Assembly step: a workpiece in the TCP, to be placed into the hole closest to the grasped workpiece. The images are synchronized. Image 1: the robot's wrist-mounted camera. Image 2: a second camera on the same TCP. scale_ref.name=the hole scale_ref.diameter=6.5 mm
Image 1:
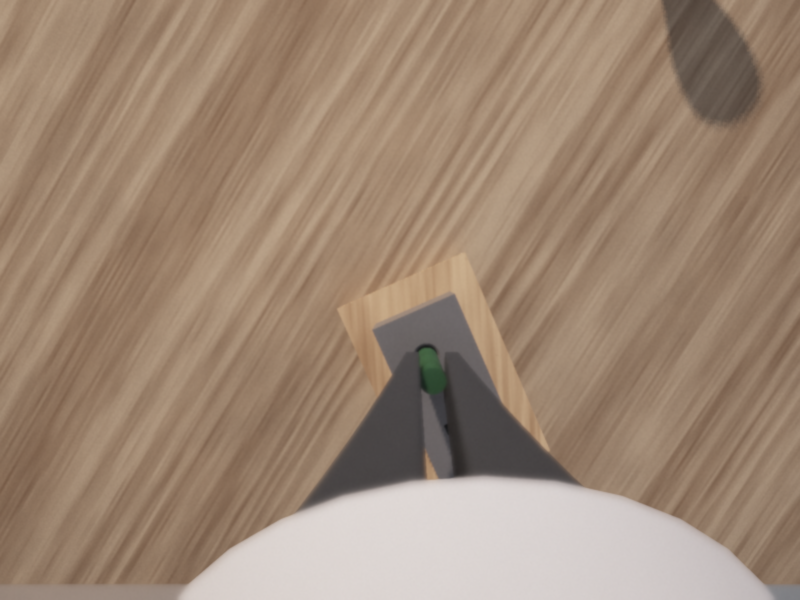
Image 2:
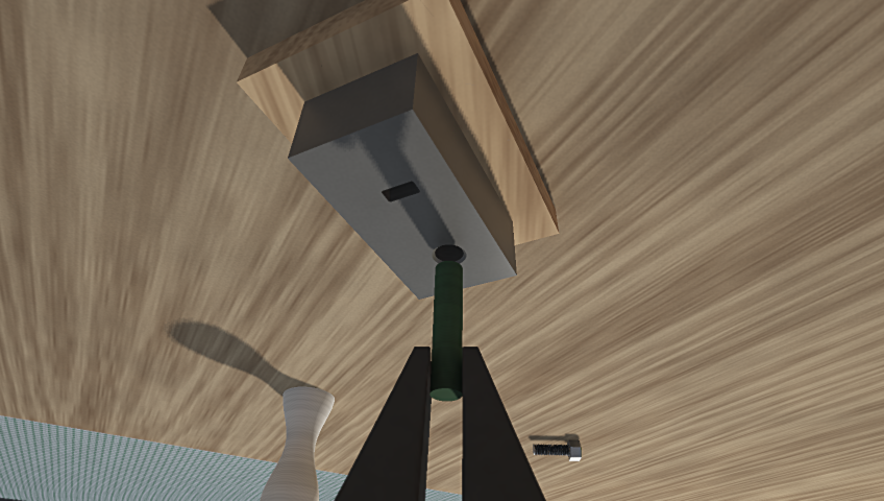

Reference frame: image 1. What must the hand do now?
It's lined up and straight, so slide it straight in.
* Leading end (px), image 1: (427, 358)
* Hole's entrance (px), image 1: (426, 356)
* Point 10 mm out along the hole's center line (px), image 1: (428, 362)
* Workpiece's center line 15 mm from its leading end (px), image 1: (429, 368)
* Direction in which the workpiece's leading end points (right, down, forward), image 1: [0.00, -0.07, 1.00]
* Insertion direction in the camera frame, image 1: [0.00, -0.07, 1.00]
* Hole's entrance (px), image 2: (449, 255)
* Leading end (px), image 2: (448, 269)
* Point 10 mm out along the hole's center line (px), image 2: (448, 292)
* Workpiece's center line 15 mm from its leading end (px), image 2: (447, 328)
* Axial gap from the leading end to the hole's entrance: 3.7 mm
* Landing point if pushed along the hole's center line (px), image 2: (449, 255)
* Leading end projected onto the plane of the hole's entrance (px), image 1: (426, 356)
